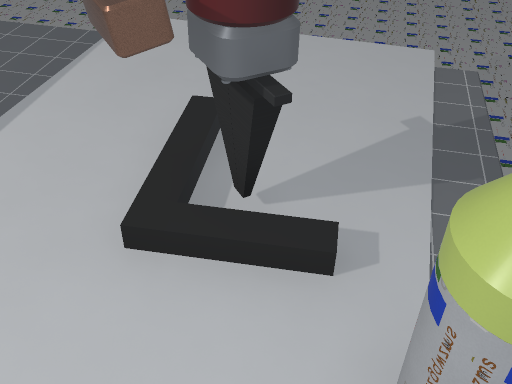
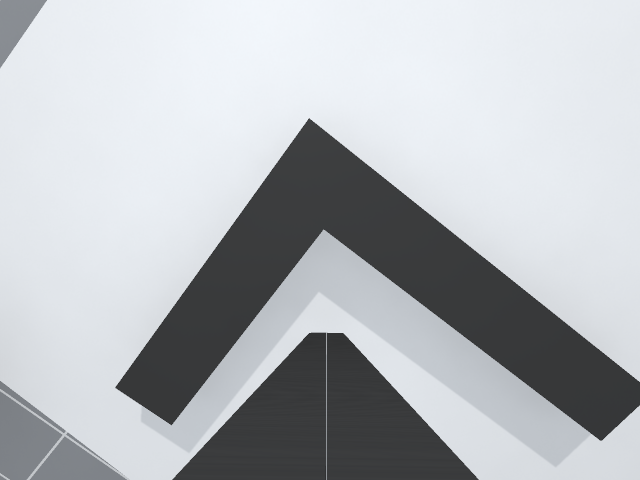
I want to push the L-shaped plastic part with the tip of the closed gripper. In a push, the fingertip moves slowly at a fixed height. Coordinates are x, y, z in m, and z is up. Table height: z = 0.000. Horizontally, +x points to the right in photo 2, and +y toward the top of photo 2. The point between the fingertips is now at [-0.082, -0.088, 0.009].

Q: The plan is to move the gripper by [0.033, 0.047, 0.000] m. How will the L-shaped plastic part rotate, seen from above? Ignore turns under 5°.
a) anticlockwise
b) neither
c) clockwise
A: b
